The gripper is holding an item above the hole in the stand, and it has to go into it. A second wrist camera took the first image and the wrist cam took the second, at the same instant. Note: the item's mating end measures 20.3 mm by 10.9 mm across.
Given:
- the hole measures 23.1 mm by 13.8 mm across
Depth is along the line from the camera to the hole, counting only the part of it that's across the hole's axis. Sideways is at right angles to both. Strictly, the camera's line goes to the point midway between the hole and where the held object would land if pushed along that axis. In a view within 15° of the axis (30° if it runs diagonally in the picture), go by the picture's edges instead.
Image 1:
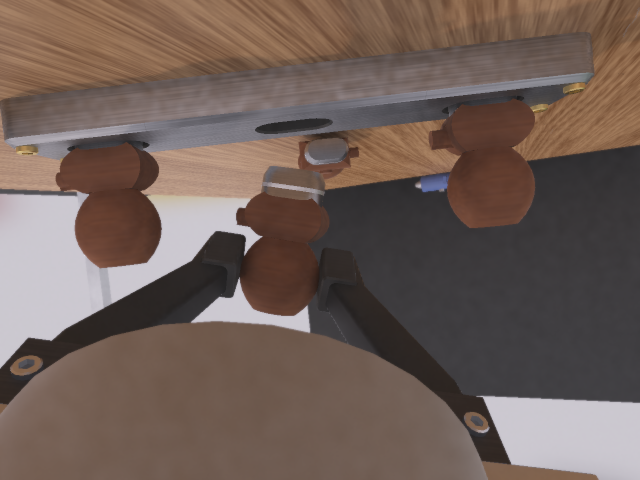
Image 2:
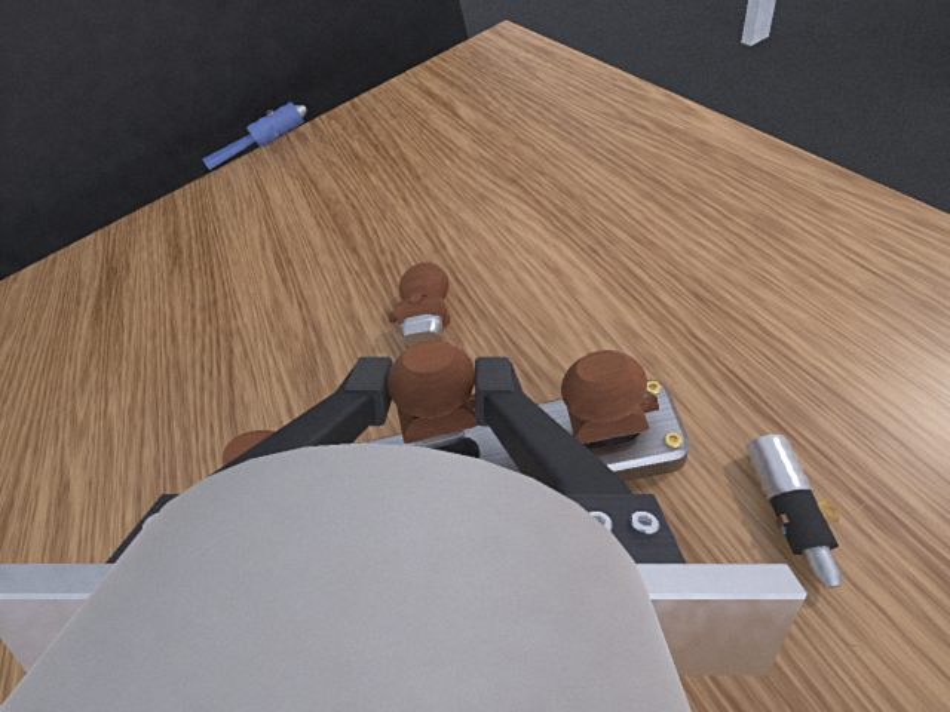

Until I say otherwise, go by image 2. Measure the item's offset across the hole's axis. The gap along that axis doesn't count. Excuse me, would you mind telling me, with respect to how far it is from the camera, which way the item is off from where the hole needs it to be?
Too far from the camera

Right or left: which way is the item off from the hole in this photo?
It's off to the right.

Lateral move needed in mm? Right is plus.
-2.3 mm

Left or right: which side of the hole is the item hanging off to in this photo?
right

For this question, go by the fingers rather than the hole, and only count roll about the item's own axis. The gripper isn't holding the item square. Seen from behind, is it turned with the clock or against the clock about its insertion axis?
It's turned against the clock.

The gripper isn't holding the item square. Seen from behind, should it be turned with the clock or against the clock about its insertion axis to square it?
It should be turned with the clock.

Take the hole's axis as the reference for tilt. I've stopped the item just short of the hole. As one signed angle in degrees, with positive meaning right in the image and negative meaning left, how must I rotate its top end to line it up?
-13°

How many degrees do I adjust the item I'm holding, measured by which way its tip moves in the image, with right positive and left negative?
13°

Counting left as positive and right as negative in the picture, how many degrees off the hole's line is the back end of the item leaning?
-13°

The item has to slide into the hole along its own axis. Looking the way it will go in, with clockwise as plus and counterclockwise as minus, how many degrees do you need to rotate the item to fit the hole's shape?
+10°

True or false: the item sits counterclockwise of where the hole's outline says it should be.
True.

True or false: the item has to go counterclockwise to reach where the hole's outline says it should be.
False.
